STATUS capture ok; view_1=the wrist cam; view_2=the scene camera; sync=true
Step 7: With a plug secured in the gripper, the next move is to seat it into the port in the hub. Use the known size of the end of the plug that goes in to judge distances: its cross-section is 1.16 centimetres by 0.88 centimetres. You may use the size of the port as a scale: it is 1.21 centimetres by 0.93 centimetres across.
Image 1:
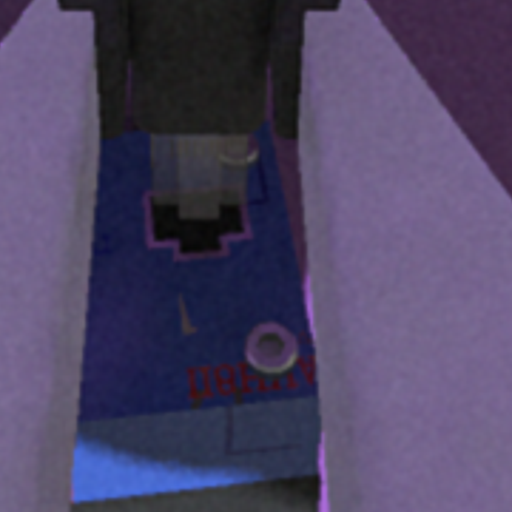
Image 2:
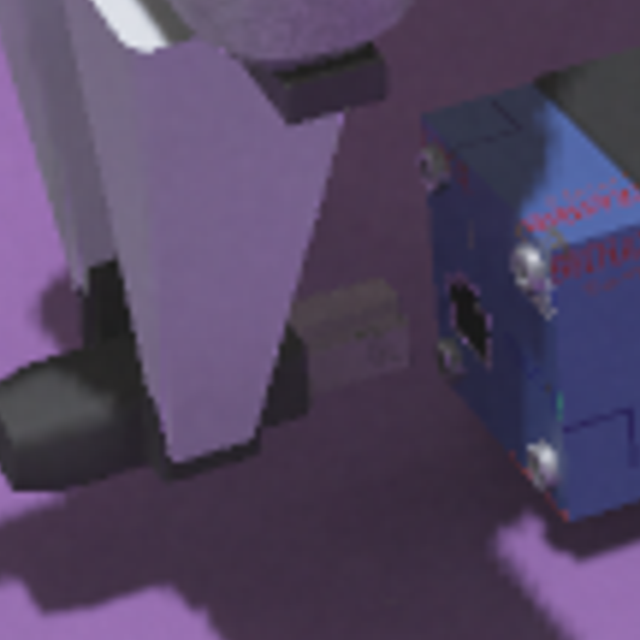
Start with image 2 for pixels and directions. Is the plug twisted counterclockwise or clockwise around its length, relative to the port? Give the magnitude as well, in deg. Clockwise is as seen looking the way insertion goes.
6 deg clockwise

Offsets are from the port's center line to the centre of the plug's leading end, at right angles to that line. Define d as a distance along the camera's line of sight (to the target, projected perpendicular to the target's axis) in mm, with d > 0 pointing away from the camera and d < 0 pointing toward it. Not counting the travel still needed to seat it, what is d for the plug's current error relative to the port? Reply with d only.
-2

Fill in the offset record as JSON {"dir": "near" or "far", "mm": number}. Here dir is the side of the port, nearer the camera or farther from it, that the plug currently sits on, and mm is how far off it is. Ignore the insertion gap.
{"dir": "near", "mm": 2}

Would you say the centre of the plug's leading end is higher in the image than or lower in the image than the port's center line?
higher

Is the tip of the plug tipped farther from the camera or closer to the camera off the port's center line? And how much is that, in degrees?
0 deg
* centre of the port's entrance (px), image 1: (196, 214)
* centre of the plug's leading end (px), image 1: (199, 182)
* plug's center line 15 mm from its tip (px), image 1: (199, 97)
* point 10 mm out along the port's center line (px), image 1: (196, 163)
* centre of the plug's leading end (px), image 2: (393, 321)
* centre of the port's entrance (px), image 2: (470, 321)
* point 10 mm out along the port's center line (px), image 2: (401, 342)
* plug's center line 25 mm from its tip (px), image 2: (217, 374)
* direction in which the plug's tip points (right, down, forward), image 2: [0.88, -0.19, 0.44]
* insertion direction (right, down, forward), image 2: [0.88, -0.19, 0.44]
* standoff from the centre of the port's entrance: 11 mm
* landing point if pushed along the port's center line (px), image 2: (468, 298)
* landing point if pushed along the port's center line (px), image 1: (199, 238)

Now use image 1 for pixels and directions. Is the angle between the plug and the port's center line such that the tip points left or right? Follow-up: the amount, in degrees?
0 deg
